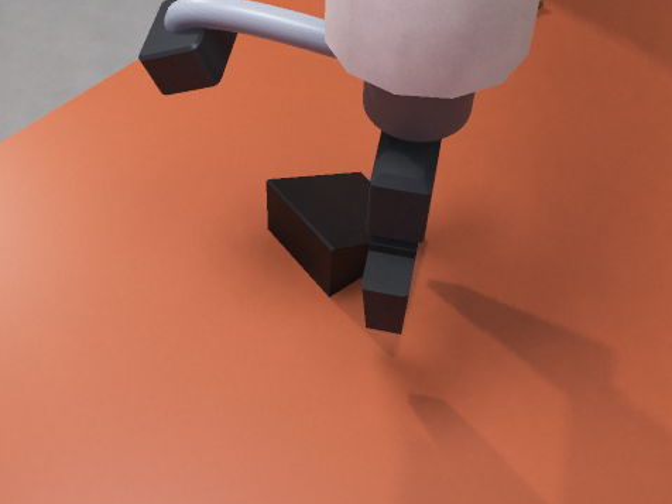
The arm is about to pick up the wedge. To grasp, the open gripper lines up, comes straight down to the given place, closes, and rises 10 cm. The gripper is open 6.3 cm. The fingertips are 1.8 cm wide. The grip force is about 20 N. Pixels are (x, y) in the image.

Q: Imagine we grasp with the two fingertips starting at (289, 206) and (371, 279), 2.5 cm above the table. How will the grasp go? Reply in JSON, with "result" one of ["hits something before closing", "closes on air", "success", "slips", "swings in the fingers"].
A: {"result": "hits something before closing"}
